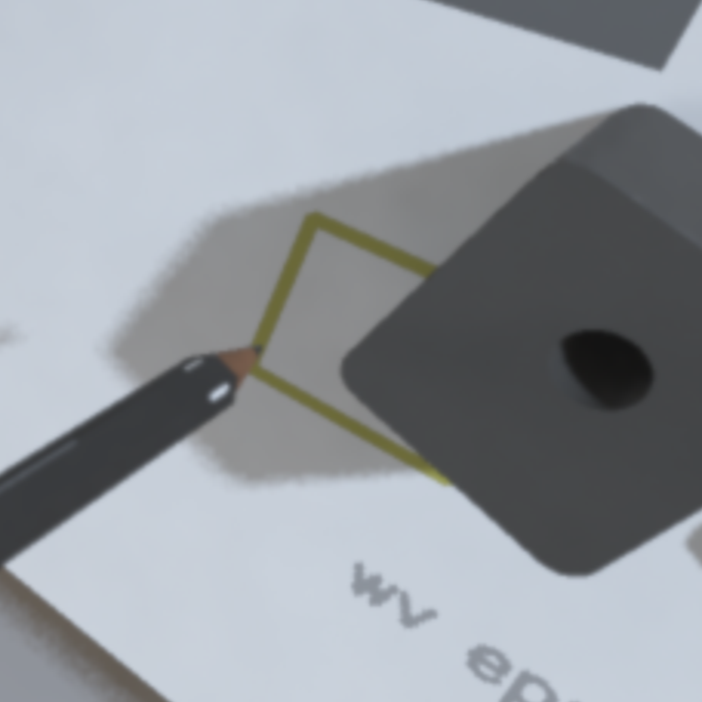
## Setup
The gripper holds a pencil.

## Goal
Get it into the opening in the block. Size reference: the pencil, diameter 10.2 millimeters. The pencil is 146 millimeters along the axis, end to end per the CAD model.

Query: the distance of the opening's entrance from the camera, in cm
18.8 cm
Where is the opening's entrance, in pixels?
(599, 370)
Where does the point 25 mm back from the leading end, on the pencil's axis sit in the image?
(181, 399)
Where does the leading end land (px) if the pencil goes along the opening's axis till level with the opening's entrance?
(287, 328)
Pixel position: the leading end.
(260, 347)
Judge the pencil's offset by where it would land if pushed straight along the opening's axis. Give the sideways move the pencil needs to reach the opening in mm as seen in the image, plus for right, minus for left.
+45 mm
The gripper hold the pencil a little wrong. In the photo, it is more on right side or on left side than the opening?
Left side
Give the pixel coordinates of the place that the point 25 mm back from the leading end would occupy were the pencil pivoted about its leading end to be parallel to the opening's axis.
(188, 400)
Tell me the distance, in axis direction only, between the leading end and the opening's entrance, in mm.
11
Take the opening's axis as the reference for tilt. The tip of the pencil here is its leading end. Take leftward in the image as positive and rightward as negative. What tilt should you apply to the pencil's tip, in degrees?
3°
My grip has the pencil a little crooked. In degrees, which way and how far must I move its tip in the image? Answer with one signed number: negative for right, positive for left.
3°
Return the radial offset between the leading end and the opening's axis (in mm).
46
